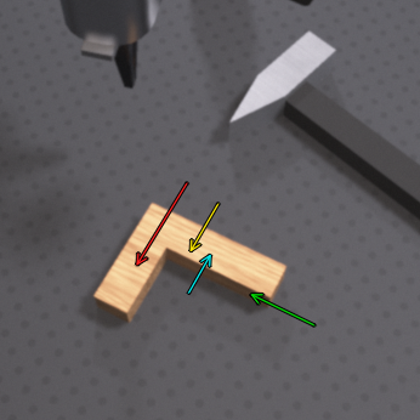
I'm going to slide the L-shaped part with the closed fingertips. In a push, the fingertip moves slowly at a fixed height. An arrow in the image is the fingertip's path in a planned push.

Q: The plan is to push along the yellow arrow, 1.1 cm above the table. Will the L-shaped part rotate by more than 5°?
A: No.
